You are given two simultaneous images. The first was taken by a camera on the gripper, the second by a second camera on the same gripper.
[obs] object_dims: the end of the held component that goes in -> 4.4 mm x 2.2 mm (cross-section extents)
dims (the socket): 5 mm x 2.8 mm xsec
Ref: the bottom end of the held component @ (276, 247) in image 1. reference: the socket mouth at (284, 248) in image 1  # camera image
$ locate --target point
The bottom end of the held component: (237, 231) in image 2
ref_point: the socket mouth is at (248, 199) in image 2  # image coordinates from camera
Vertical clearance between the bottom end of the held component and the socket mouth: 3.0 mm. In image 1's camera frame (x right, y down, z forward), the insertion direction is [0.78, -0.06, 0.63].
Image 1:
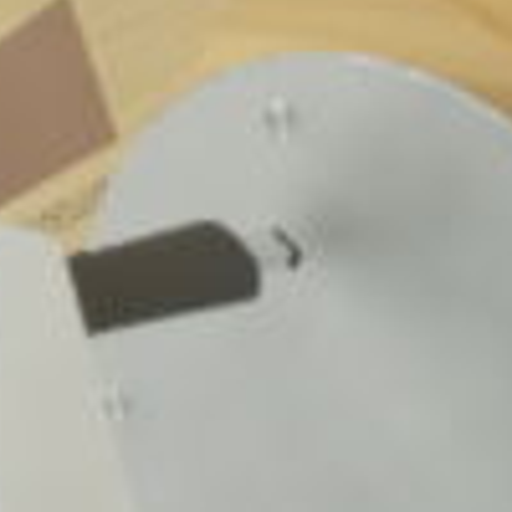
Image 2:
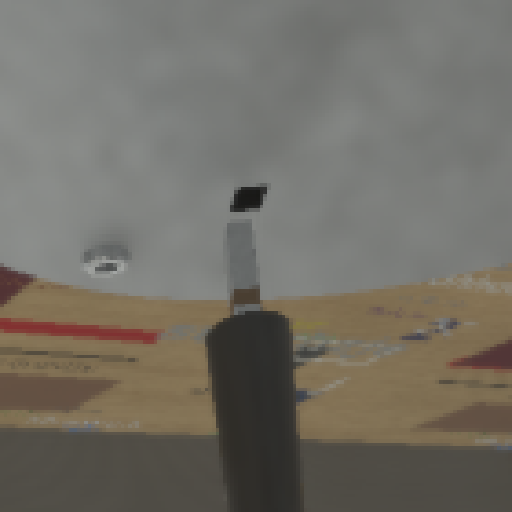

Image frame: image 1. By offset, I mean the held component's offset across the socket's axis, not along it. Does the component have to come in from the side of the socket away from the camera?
No
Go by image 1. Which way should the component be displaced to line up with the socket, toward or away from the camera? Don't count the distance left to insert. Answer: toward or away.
away
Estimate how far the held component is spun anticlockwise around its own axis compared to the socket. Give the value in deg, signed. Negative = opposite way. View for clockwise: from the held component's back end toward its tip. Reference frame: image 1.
2
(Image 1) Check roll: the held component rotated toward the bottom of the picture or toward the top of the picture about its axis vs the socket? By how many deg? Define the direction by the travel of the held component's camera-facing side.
Up, 2°
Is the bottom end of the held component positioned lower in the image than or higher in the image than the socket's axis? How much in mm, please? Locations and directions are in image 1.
Higher, 0.4 mm
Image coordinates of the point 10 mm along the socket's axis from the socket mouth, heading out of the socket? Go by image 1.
(227, 262)
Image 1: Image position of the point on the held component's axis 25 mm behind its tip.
(124, 284)
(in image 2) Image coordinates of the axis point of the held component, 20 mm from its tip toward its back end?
(260, 458)
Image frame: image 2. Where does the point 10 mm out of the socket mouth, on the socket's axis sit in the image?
(262, 309)
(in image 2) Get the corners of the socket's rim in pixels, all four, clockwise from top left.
(236, 188), (269, 184), (260, 209), (229, 213)
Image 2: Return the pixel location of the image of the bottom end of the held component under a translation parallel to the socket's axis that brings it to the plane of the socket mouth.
(233, 197)
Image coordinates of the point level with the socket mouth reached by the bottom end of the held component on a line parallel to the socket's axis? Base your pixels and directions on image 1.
(293, 243)
